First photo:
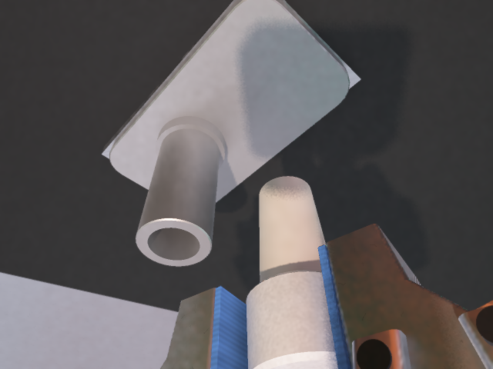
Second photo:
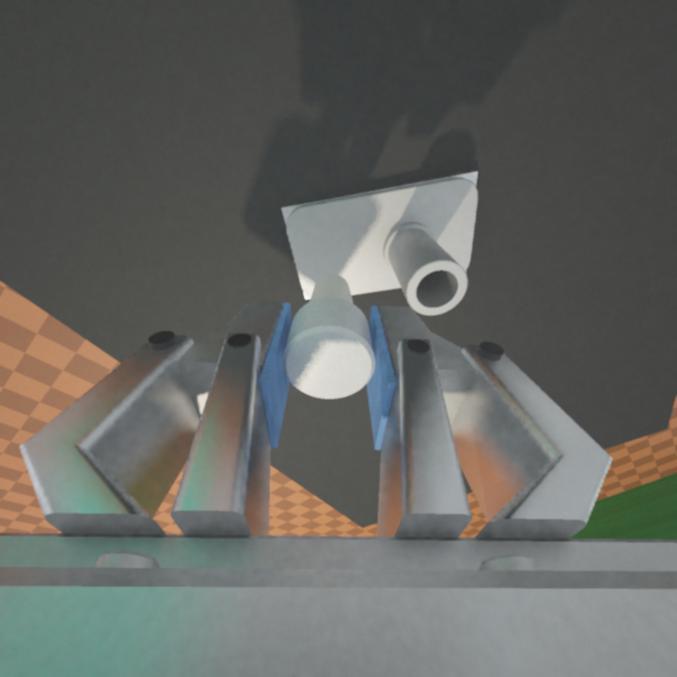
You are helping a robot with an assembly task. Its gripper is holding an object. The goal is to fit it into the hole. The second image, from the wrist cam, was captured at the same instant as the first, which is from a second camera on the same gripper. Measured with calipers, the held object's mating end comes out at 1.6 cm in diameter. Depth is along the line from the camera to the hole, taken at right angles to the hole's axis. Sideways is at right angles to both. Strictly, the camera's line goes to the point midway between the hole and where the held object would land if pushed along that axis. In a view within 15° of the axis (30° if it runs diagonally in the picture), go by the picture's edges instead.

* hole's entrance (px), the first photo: [173, 244]
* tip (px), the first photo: [285, 194]
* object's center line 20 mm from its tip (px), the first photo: [293, 258]
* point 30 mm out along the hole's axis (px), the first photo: [157, 337]
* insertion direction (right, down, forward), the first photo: [0.01, -0.67, 0.74]
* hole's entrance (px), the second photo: [436, 289]
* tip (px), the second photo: [331, 291]
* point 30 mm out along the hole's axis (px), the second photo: [466, 333]
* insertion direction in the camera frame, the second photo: [-0.01, -0.58, 0.81]
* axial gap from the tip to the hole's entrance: 2.6 mm
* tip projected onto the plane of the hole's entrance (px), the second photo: [331, 288]
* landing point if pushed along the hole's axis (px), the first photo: [284, 188]
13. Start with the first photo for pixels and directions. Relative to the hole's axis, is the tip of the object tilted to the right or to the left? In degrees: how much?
1.9 deg left
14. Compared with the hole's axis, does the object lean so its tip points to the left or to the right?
left
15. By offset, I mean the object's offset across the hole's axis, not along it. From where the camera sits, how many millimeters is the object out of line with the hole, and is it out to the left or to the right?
31.1 mm, to the right
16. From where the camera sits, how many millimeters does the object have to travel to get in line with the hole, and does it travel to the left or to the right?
31.1 mm, to the left
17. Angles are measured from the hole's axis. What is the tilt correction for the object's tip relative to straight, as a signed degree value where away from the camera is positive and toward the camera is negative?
+2.1°
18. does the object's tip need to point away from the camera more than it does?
yes
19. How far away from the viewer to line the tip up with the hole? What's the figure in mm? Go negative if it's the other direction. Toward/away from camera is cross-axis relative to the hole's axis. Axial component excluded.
+27.2
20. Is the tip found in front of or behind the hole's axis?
in front
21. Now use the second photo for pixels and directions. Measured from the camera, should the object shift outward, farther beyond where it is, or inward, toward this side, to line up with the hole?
Outward
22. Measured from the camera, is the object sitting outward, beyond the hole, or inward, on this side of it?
Inward
